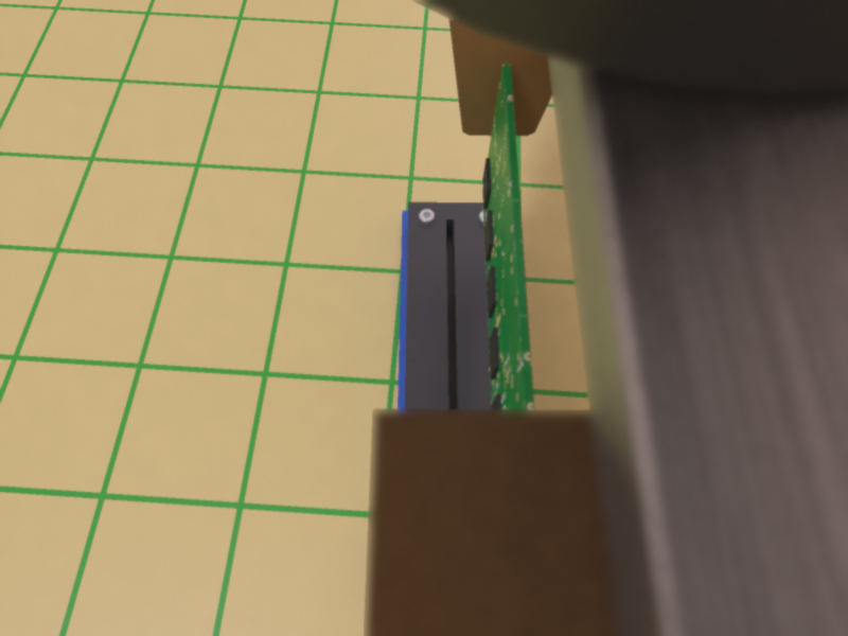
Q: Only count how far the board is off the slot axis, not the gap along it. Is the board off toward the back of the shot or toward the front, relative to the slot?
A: Toward the front
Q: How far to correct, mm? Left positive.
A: 8.7 mm
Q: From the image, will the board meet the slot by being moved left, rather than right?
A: Yes
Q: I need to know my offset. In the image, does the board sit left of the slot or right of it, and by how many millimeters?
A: Right of it, 8.7 mm
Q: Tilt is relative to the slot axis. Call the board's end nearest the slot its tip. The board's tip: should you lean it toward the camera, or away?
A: toward
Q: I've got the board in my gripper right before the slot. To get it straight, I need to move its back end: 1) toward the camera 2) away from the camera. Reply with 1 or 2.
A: 2
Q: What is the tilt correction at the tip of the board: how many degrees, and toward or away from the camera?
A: 3° toward the camera
